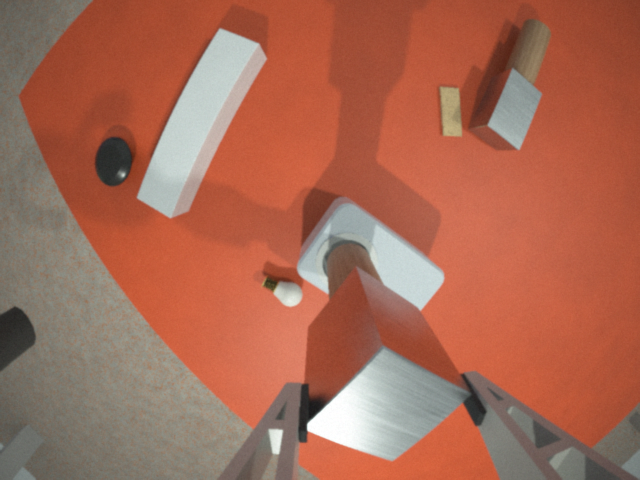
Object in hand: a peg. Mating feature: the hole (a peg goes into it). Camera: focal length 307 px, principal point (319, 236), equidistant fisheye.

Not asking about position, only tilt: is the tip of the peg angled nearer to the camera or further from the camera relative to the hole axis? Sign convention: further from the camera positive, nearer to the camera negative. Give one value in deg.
0

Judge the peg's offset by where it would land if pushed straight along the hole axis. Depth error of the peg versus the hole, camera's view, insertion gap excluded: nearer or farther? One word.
nearer

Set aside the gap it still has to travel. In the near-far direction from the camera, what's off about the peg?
It's too near the camera.

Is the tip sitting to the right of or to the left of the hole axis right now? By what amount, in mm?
1 mm right

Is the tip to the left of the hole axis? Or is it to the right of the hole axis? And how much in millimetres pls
1 mm right
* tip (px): (348, 265)
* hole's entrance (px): (346, 263)
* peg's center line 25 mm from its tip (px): (352, 278)
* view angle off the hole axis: 19°
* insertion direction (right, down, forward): [0.00, -0.23, 0.97]
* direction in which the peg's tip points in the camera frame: [0.00, -0.23, 0.97]
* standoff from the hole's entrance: 10 mm
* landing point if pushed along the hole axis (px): (347, 260)
